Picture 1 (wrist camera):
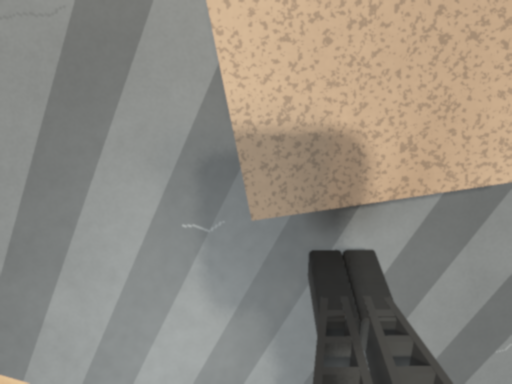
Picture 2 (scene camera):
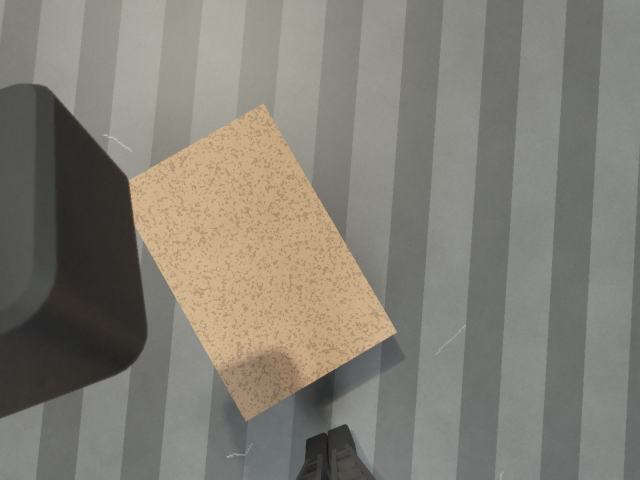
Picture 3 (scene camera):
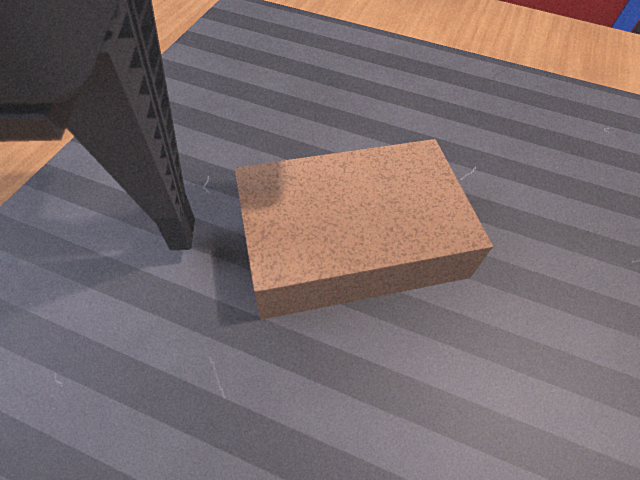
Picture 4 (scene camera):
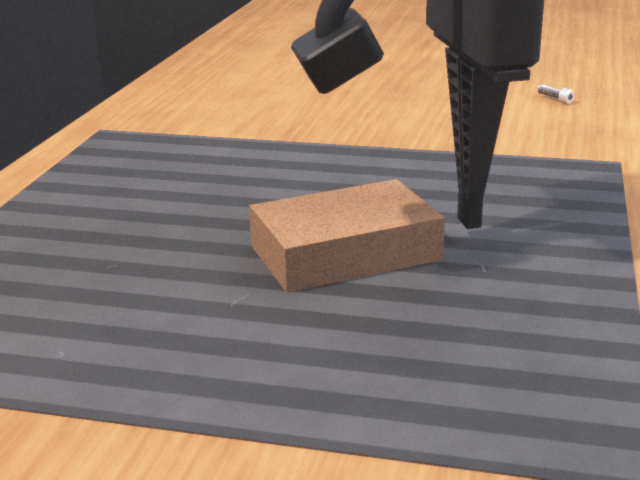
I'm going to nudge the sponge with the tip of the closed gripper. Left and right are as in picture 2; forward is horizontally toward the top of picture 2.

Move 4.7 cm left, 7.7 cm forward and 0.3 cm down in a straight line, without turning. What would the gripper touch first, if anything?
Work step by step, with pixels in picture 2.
Path of the gripper's tip: [330, 442] to [218, 251]
Height above the table: 1.1 cm to 0.8 cm
After 2.2 cm, a finger hits the sponge at [272, 404].
Answer: The sponge
